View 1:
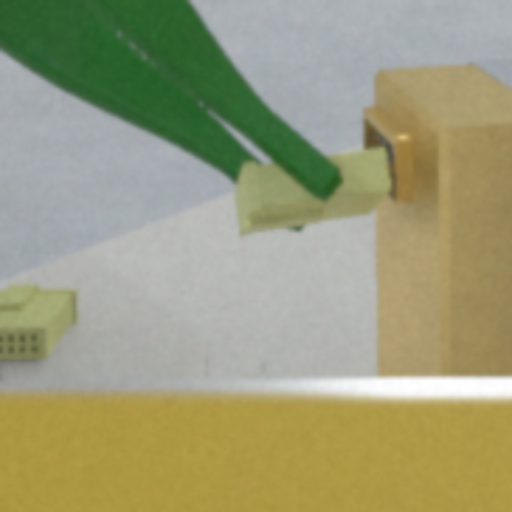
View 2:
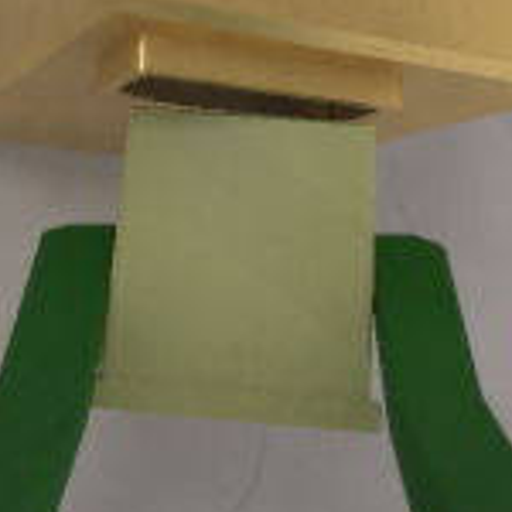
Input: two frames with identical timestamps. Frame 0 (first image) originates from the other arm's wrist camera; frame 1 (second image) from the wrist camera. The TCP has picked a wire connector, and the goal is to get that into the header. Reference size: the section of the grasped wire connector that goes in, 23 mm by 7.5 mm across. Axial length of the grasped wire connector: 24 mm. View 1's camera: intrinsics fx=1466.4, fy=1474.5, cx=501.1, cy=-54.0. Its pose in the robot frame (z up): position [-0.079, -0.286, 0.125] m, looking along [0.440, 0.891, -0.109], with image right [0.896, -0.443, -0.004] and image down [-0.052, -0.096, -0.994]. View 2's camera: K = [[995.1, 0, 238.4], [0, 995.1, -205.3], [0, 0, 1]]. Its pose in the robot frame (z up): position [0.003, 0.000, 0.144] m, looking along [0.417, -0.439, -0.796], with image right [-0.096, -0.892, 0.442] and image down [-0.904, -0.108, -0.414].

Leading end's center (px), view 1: (378, 181)
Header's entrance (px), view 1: (378, 153)
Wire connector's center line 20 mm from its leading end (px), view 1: (266, 197)
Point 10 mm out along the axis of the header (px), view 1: (323, 157)
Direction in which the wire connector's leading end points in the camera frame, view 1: [0.96, -0.09, 0.28]
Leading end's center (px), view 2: (252, 120)
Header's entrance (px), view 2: (249, 101)
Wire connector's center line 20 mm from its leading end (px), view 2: (236, 356)
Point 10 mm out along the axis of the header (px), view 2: (245, 218)
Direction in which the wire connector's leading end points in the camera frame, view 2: [0.08, -0.90, 0.44]
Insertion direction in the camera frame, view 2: [0.04, -0.88, 0.48]
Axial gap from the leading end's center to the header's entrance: 1 mm
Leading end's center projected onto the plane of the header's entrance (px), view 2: (253, 112)
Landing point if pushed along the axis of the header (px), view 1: (382, 181)

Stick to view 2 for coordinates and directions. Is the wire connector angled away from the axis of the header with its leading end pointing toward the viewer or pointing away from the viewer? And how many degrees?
Toward, 2.7°

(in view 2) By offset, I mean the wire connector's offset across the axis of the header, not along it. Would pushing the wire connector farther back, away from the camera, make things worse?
Yes

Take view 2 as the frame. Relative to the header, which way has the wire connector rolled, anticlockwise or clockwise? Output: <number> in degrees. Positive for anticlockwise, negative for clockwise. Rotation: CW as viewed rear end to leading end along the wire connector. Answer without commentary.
+26.7

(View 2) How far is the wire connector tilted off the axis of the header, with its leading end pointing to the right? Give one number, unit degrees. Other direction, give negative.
+2.0

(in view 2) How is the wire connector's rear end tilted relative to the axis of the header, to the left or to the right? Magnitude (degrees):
Left, 2.0°
